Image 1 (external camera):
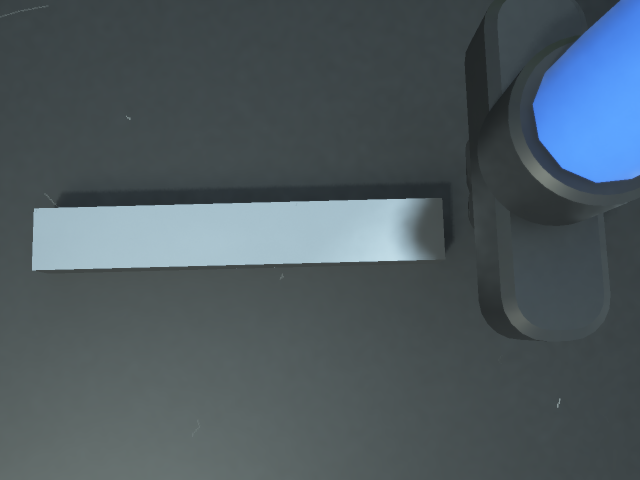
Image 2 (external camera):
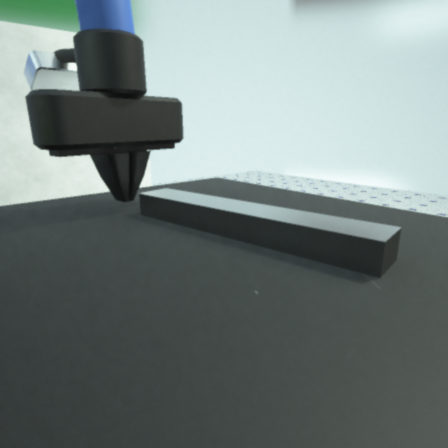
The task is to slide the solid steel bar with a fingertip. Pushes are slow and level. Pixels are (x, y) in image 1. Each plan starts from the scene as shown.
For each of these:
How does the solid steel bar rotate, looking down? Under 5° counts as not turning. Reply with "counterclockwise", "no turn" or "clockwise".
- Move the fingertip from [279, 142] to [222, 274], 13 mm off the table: no turn
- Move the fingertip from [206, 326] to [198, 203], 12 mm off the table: clockwise
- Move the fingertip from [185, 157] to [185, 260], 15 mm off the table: counterclockwise
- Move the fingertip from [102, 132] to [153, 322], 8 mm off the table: counterclockwise
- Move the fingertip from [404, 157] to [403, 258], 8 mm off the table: clockwise
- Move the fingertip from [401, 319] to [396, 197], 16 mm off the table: counterclockwise
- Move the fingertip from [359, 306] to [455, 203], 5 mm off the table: counterclockwise
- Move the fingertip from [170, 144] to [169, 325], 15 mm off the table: counterclockwise
